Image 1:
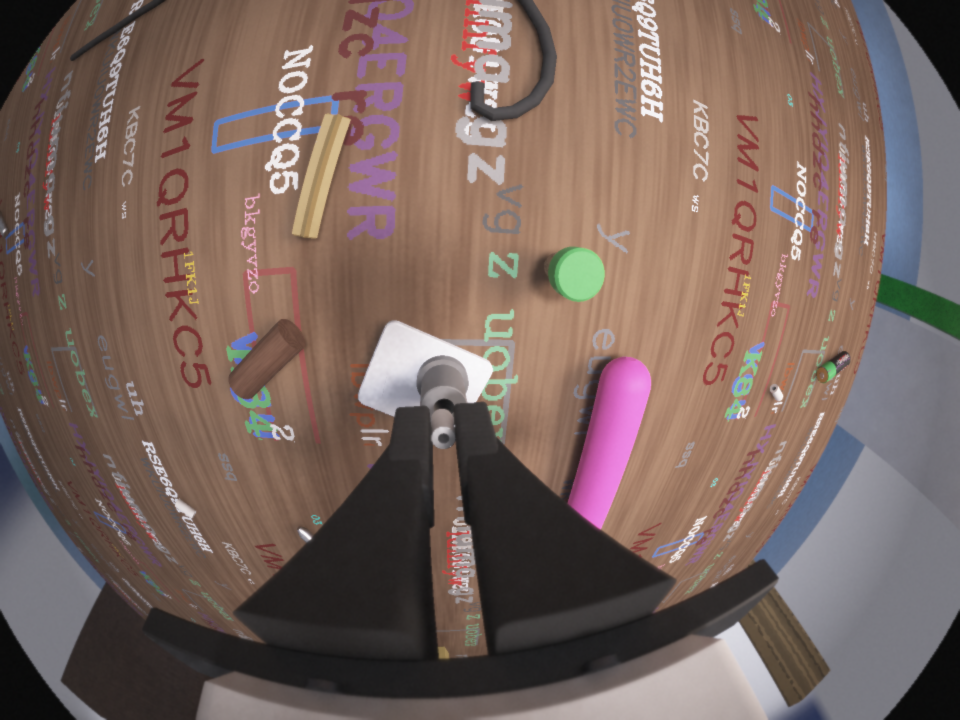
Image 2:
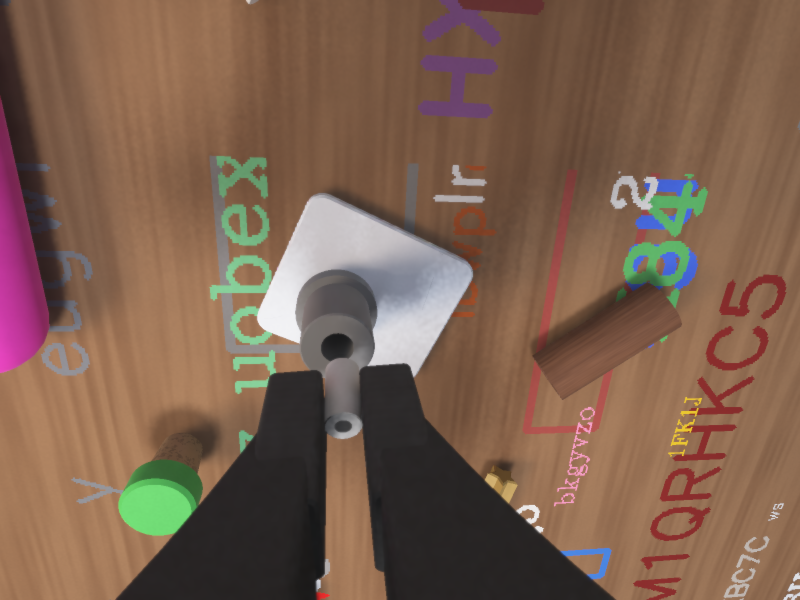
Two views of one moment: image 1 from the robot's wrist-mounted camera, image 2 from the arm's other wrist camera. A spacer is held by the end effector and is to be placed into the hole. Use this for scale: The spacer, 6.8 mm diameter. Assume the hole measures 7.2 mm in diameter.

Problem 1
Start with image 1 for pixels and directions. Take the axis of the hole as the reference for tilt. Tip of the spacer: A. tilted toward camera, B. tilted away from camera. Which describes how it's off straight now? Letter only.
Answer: B
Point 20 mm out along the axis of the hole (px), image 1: (446, 443)
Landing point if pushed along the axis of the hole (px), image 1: (441, 405)
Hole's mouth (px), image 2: (337, 348)
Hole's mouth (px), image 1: (444, 407)
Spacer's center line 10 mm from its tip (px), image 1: (443, 431)

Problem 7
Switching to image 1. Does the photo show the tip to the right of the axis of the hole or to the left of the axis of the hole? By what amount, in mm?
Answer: Left, 0.9 mm

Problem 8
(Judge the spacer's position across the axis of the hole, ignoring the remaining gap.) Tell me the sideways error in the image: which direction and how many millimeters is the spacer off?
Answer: Left, 0.9 mm
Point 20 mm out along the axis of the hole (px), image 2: (338, 400)
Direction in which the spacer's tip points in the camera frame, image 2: [-0.10, -0.55, 0.83]
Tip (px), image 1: (441, 418)
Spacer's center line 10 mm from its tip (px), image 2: (342, 406)
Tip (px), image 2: (342, 370)

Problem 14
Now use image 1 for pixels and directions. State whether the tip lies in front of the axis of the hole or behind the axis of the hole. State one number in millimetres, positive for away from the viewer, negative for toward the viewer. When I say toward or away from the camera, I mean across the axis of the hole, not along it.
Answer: -0.9

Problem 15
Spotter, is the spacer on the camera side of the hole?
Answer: Yes
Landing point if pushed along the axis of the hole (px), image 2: (341, 351)
